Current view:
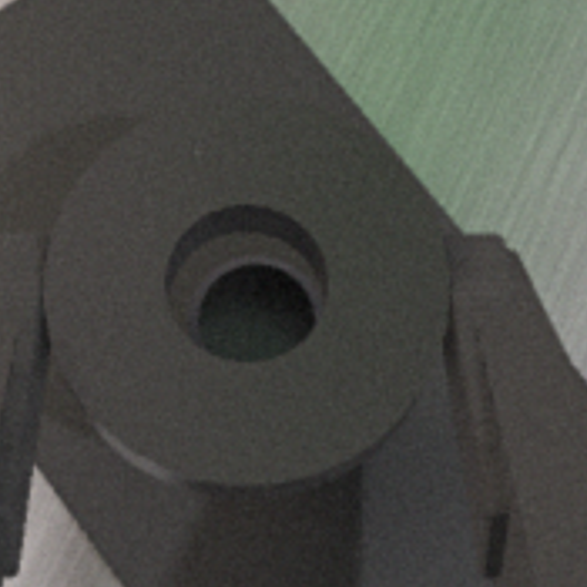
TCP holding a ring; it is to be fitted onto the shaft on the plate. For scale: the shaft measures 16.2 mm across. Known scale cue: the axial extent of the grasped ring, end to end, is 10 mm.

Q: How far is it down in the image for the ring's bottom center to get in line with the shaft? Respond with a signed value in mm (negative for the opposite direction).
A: -1.8

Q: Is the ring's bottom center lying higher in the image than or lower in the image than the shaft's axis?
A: Lower
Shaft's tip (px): (256, 319)
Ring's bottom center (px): (246, 306)
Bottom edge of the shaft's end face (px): (256, 376)
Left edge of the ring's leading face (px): (53, 306)
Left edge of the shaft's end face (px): (198, 319)
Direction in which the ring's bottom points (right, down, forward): [0.00, 0.31, 0.95]
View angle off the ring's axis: 15 degrees

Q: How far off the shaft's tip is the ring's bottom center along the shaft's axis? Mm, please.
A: Hard to tell when looking along the axis: roughly 0 to 18 mm. A side view would help.
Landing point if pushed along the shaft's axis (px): (245, 334)
